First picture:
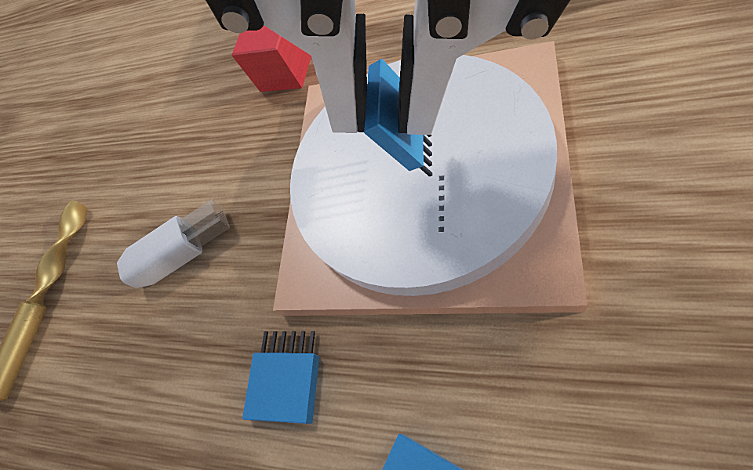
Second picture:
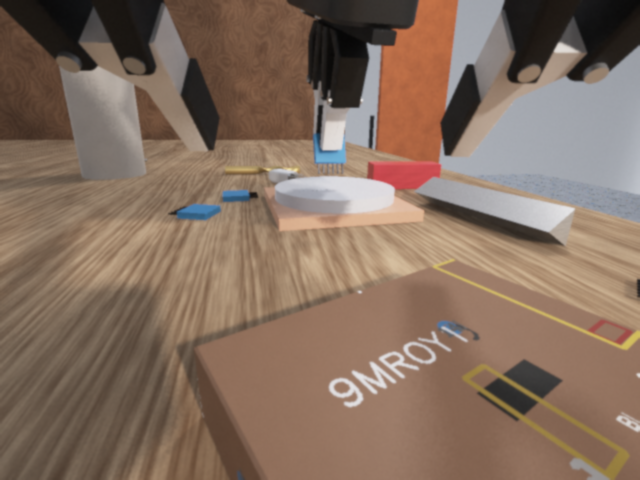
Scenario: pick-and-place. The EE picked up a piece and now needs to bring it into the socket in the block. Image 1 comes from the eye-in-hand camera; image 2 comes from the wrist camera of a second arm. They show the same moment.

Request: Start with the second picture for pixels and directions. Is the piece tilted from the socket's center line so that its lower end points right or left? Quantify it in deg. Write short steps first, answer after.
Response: Lower end at (330, 173)
10 mm back along its center line: (330, 159)
If it were straight, that would be at (331, 159)
The difference has a component of 1.0 px left
At about 1.42 px/mm, that's 1.0 / 1.42 = 0.7 mm
Its top leans asin(0.7 / 10) = 4° that way, so its lower end points right
=> right, 4 deg
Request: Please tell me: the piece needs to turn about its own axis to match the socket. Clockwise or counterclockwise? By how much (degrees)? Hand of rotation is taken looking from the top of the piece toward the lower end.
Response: clockwise, 2 deg
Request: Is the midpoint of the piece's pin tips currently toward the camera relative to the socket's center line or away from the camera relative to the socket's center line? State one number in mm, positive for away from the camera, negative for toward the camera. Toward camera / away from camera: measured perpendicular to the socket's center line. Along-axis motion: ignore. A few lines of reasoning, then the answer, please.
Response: The second picture: lower end at (330, 173), socket at (314, 190)
The first picture: lower end at (430, 149), socket at (441, 202)
Let g be the gap along the axis, d the offset away from the second picture's camera, and s the offset to the right in the second picture
s ≈ 11.4 mm
In the second picture it looks 11.6 mm out along the axis: 0.98 g + 0.2 d = 11.6
In the first picture it looks 2.7 mm across the axis (right is positive): -0.84 d + 0.55 s = 2.7
Solving: g = 11.0 mm, d = 4.3 mm
=> 4.3
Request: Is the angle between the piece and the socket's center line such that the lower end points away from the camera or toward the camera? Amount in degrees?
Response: toward, 19 deg
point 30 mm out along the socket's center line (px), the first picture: (419, 146)
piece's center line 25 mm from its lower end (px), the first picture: (379, 100)
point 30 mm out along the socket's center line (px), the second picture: (314, 146)
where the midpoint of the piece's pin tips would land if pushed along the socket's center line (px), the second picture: (330, 189)
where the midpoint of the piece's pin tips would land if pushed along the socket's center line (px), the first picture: (437, 169)
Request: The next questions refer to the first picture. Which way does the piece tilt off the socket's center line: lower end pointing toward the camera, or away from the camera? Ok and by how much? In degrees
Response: toward, 7 deg
